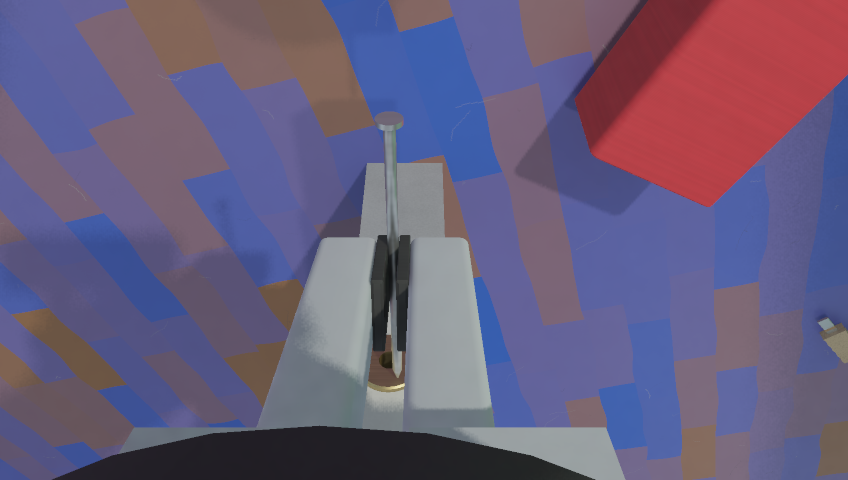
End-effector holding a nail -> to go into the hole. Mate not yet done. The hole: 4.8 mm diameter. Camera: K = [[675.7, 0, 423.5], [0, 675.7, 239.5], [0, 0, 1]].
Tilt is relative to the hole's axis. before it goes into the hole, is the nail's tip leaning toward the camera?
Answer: yes

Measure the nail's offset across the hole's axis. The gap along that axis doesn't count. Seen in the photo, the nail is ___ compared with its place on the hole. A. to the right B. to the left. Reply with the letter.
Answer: A

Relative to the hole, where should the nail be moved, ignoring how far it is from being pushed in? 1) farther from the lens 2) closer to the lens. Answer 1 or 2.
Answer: 1
